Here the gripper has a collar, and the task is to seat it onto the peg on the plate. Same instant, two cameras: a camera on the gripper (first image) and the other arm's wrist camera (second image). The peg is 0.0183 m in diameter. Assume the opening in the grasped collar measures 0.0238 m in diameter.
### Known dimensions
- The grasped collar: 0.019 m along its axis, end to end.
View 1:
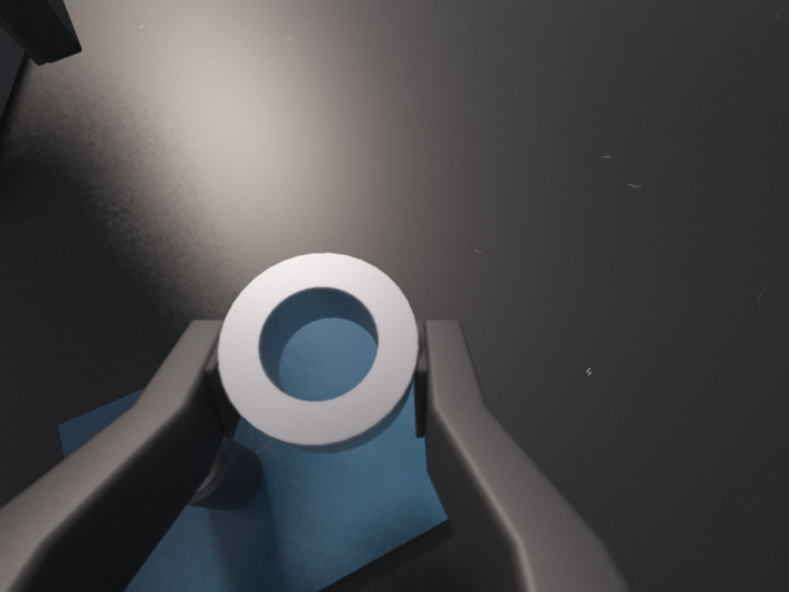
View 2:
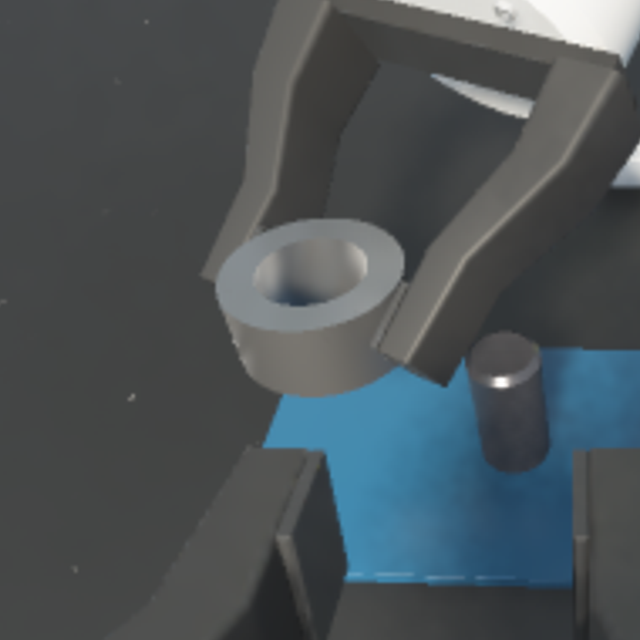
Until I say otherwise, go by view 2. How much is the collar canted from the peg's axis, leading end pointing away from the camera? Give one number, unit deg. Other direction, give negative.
-2.0
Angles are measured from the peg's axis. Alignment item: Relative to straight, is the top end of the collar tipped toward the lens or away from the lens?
The top end is tipped 2.0° away from the lens.
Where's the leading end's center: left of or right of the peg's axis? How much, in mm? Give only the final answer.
Left, 37.3 mm
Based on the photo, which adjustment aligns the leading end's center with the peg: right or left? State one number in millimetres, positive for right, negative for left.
37.3
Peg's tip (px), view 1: [187, 461]
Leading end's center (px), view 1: [330, 365]
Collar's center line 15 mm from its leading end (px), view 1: [321, 346]
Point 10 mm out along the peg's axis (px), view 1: [169, 454]
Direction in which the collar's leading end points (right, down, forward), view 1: [0.00, 0.39, 0.92]
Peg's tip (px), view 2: [502, 354]
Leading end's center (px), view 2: [330, 336]
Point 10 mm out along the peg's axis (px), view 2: [497, 323]
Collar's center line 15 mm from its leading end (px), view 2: [315, 284]
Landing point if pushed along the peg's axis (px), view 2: [339, 363]
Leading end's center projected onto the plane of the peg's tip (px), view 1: [334, 376]
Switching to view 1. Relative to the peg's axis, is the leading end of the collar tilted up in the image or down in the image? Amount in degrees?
Up, 3.4 degrees
